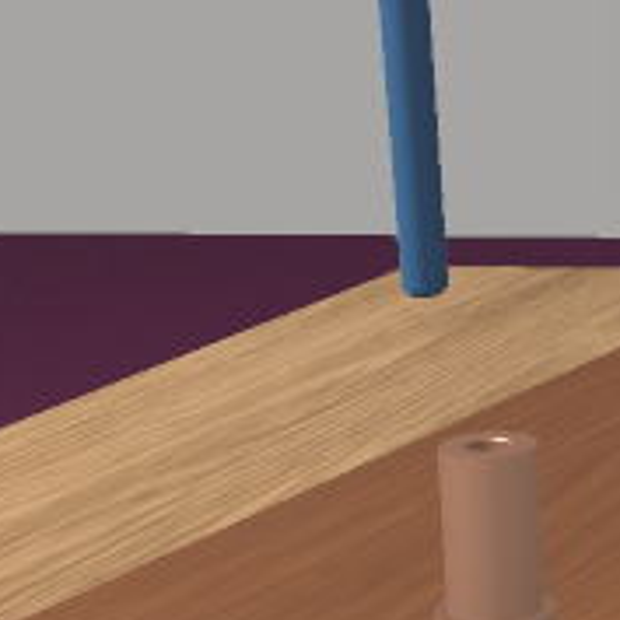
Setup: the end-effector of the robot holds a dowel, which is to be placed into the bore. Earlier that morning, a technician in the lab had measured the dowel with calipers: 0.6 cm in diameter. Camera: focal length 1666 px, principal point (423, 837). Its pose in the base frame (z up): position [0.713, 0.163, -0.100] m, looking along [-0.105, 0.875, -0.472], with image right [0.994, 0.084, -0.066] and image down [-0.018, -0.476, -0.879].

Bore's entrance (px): (487, 444)
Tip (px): (425, 293)
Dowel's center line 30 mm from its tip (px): (406, 34)
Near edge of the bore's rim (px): (488, 450)
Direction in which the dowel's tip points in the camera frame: [0.08, 0.85, 0.51]
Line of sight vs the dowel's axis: 77.1 deg
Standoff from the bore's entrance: 23 mm
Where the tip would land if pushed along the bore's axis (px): (437, 470)
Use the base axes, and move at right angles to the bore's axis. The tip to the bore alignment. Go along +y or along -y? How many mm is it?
+y, 12 mm
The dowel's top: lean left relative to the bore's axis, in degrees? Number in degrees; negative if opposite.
0.6
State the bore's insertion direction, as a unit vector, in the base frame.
[0.00, 0.00, -1.00]
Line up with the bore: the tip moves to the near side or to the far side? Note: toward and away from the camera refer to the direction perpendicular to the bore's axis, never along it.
Far side
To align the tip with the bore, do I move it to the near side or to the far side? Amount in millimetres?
Far side, 11 mm
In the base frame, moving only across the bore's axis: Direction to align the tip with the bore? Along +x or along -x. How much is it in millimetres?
+x, 6 mm
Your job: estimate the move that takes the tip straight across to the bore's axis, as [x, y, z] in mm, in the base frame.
[6.2, 11.8, 0.0]
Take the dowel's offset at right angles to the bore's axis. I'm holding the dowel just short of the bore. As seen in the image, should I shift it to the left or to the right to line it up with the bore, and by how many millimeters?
To the right, 7 mm
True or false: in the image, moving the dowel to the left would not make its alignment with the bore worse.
False
